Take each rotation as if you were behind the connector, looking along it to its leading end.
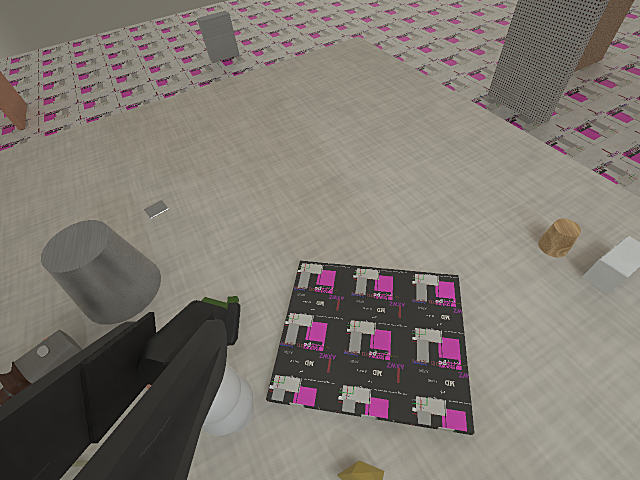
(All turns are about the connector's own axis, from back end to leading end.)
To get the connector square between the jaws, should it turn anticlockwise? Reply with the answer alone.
Yes
